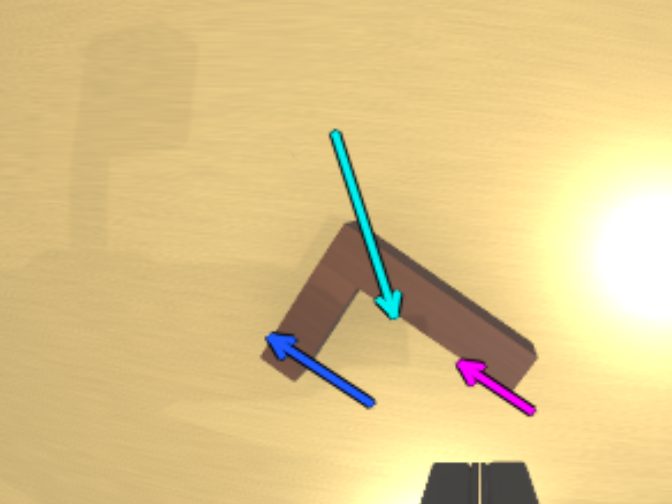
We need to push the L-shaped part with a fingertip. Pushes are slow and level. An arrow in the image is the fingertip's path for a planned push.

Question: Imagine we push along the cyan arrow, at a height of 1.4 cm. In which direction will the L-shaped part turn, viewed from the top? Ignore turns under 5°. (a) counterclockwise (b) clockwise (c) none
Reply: a
